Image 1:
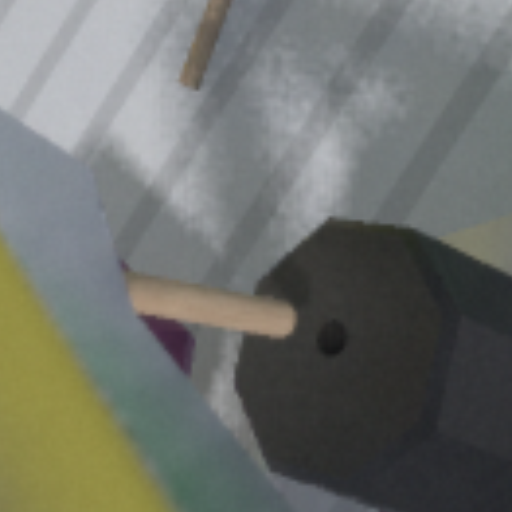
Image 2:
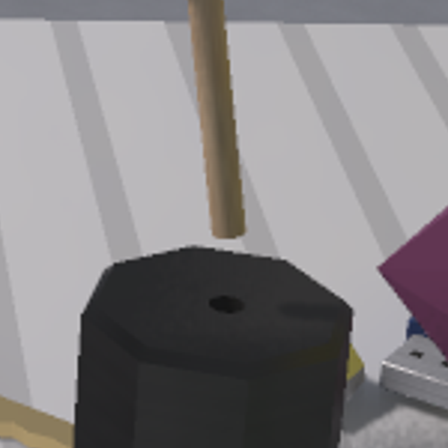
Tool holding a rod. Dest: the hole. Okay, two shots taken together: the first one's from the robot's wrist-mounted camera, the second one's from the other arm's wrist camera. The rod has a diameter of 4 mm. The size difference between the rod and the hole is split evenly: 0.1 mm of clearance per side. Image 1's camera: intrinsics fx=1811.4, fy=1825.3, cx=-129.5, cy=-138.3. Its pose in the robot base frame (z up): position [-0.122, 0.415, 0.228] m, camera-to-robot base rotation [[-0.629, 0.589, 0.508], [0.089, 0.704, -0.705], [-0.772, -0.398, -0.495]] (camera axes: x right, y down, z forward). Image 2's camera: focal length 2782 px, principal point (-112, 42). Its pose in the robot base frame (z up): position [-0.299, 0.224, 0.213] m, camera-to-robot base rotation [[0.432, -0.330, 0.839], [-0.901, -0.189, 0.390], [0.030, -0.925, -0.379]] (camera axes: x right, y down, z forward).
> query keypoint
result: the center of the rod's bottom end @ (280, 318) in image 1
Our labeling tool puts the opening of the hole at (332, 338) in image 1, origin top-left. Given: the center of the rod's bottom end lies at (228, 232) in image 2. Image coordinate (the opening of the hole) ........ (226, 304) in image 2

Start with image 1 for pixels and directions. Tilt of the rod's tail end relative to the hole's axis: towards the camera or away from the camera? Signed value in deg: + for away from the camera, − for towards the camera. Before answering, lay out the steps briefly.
If it were straight, the rod would be seen about 43° from end-on
It's seen about 37° from end-on
Its tail end leans 43 - 37 = 6° towards the camera, so its leading end points away from the camera
So: -6
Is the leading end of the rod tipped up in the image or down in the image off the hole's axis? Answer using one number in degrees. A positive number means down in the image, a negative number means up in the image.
-8
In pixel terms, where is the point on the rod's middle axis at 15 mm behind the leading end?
(195, 303)
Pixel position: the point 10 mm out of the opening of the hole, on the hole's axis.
(274, 314)
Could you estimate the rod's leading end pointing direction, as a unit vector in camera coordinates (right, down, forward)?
[0.75, 0.26, 0.61]
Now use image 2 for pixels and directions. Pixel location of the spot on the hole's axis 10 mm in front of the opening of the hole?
(233, 228)
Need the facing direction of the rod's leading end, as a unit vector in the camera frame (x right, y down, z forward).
[0.13, 0.95, 0.30]
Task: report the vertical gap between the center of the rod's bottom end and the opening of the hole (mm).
9.4
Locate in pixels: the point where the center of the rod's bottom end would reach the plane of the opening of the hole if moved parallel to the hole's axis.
(222, 304)
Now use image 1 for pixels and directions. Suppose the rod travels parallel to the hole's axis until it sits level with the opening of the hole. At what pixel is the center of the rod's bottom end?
(334, 341)
